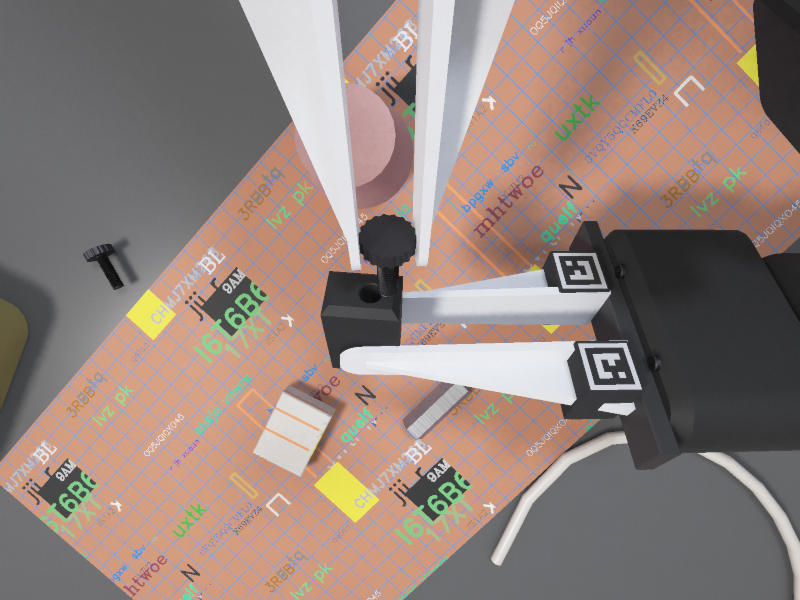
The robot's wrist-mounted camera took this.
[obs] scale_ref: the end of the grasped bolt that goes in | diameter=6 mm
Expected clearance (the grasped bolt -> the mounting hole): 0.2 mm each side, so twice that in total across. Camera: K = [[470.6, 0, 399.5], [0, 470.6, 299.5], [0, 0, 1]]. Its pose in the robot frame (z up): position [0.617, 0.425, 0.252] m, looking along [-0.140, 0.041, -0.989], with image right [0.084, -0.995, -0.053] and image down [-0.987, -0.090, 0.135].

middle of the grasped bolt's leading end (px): (388, 289)
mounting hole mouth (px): (370, 293)
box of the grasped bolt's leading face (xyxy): [377, 281, 398, 297]
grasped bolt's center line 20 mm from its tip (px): (387, 243)
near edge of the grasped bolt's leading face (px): (388, 297)
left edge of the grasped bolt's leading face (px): (377, 289)
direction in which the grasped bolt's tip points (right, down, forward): [-0.02, 0.56, 0.83]
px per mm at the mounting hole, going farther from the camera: 2.9
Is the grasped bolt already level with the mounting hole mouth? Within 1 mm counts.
yes
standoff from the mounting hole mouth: 0.2 mm
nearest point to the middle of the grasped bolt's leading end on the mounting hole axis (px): (370, 292)
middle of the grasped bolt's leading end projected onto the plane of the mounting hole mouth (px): (388, 289)
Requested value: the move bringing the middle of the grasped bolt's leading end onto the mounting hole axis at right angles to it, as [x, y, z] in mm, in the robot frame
[-1.2, 4.7, 1.1]
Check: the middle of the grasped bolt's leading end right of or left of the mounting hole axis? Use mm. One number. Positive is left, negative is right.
-4.9
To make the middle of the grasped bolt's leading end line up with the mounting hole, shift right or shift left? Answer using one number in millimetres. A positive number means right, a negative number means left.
-4.9
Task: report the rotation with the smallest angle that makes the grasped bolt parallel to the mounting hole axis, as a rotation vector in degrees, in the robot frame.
[0, 0, 0]
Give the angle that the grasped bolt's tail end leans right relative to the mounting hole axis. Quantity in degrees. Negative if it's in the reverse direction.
0
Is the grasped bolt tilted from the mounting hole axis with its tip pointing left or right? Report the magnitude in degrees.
0 degrees
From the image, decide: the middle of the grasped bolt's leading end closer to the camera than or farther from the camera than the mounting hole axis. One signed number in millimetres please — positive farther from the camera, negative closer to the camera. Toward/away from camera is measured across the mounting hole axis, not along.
+0.9
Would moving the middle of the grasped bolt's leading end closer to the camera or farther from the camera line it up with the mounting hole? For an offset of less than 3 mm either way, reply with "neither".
neither
